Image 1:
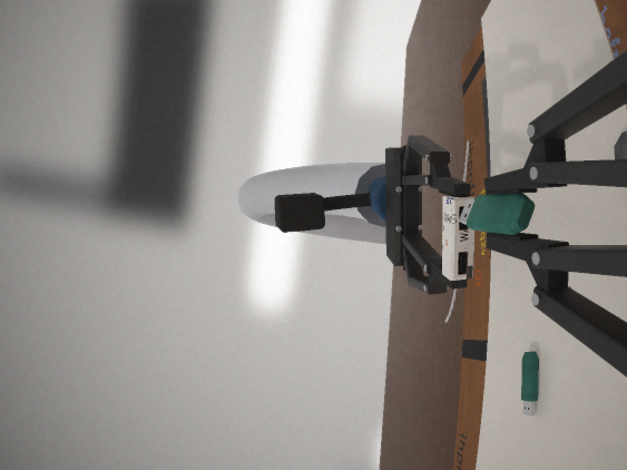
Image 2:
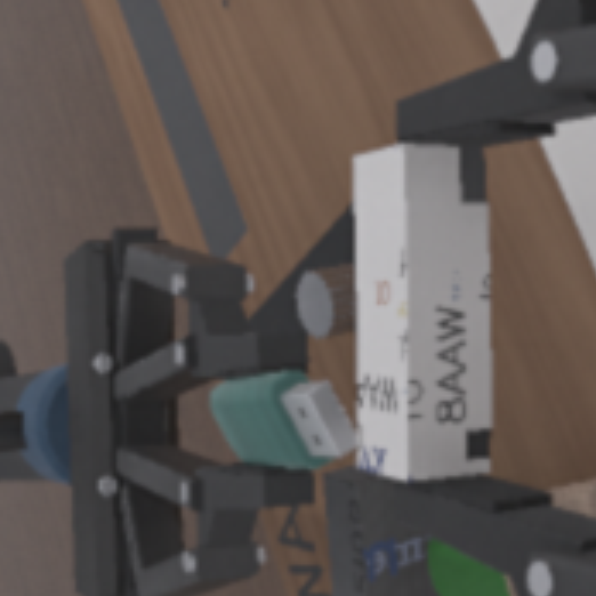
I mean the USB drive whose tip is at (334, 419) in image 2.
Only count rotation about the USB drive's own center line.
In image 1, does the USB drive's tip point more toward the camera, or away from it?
away
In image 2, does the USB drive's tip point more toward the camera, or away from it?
toward
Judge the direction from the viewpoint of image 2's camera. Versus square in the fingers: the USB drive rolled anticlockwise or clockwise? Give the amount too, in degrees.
27 degrees anticlockwise
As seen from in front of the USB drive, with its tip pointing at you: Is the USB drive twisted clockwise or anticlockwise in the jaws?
anticlockwise
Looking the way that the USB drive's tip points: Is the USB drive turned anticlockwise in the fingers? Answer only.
no
